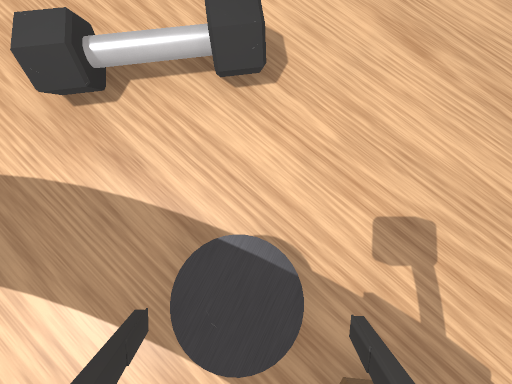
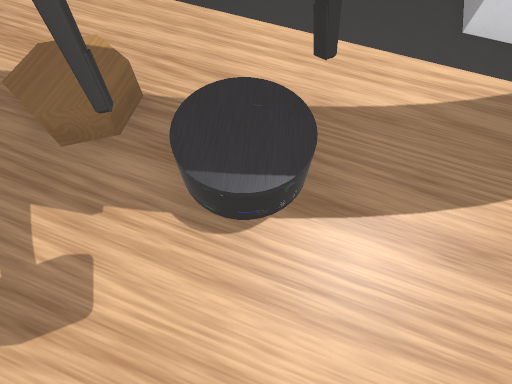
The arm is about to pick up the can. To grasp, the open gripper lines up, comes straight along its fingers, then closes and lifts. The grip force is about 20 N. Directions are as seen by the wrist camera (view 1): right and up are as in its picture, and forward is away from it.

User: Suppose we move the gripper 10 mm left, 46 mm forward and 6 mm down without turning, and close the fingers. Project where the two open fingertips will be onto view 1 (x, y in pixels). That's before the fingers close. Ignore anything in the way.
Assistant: (159, 296) and (312, 301)

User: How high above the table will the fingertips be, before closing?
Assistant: 20 mm

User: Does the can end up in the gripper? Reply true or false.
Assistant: true
